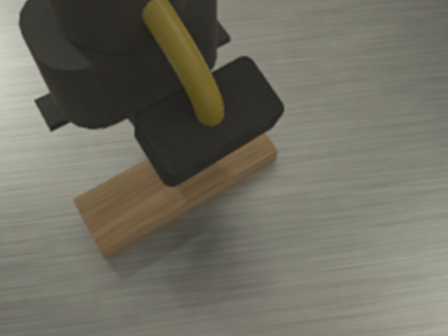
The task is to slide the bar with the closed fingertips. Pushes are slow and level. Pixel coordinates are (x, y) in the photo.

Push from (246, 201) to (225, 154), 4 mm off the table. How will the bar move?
It slides, and turns counterclockwise by about 20° (seen from above).
